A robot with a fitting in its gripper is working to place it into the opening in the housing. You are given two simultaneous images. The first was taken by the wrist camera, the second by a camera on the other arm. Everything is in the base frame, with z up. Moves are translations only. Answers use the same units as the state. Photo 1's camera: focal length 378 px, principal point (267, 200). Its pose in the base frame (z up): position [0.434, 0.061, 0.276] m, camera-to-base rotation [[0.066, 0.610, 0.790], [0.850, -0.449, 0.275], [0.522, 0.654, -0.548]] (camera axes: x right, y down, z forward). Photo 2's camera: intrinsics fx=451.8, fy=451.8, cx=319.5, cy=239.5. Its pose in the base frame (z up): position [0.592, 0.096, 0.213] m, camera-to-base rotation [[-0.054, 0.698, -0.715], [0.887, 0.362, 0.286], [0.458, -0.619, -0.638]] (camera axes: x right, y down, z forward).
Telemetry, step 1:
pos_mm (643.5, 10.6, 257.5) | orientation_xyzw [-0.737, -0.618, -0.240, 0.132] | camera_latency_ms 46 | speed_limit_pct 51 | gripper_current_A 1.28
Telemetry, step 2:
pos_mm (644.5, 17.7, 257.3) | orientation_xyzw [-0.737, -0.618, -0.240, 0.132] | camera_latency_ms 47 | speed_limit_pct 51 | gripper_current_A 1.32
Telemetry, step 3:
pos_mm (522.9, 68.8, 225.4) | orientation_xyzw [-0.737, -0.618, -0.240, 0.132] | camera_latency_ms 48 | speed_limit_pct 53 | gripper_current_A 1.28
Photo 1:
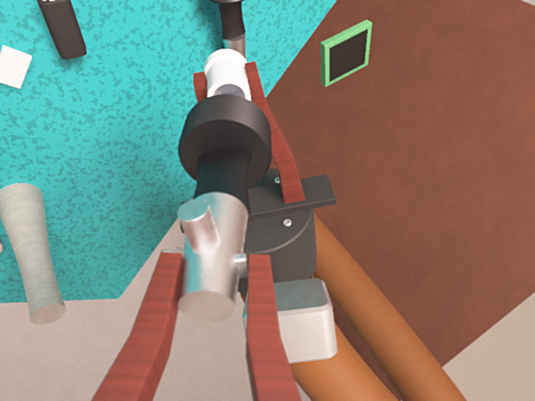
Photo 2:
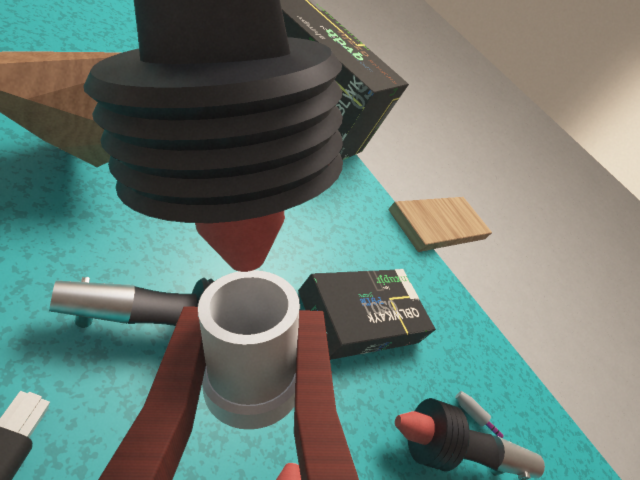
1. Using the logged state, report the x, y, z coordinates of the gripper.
(522.9, 68.8, 225.4)

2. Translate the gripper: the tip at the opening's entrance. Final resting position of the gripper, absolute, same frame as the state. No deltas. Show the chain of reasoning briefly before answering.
Now at (522.9, 68.8, 225.4)
Move by (1.1, 4.5, -10.0)
x: 522.9 + 1.1 = 524.0
y: 68.8 + 4.5 = 73.3
z: 225.4 - 10.0 = 215.4
Answer: (524.0, 73.3, 215.4)

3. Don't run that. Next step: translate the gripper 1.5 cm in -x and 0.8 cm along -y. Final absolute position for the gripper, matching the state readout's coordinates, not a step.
(507.9, 60.8, 225.4)
